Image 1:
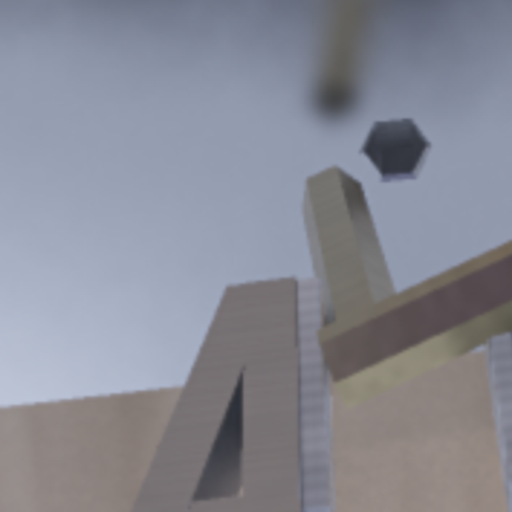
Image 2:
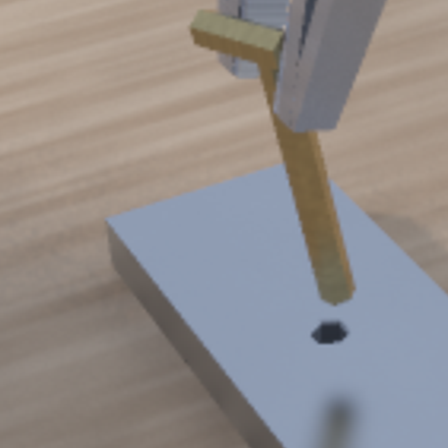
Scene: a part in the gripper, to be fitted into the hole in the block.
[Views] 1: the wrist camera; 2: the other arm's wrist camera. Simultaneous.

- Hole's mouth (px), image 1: (395, 150)
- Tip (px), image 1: (331, 195)
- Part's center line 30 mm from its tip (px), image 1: (363, 323)
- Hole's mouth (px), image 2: (329, 331)
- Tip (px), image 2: (338, 295)
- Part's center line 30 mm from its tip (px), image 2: (284, 86)
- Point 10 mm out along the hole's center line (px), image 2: (326, 269)
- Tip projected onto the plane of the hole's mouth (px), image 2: (340, 352)
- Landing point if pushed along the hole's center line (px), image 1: (332, 146)
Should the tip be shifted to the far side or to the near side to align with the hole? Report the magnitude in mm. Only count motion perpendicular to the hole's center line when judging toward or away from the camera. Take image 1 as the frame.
Far side, 1 mm
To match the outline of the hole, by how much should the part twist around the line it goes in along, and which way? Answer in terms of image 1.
Clockwise, 17°.
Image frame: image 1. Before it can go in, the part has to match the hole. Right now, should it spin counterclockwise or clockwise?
clockwise
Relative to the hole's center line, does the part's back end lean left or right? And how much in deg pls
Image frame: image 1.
Right, 4 degrees
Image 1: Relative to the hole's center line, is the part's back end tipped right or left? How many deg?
Right, 4 degrees
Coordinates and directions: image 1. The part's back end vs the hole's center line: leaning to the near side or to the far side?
Near side
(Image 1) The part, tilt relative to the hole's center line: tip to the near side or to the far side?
Far side
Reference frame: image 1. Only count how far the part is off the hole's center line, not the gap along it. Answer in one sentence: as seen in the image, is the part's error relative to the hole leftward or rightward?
Its error is leftward.
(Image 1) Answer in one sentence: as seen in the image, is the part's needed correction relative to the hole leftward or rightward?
Its needed correction is rightward.
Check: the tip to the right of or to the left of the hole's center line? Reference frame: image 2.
Right
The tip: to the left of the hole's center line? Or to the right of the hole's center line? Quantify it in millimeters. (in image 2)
Right, 1 mm
